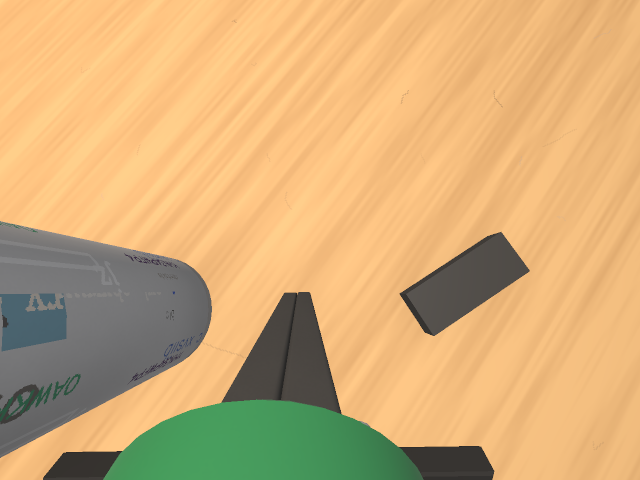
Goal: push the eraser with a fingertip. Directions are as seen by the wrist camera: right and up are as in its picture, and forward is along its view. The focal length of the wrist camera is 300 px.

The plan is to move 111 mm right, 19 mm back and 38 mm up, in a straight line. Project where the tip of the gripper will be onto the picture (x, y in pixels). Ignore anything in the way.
(573, 214)

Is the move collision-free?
Yes.
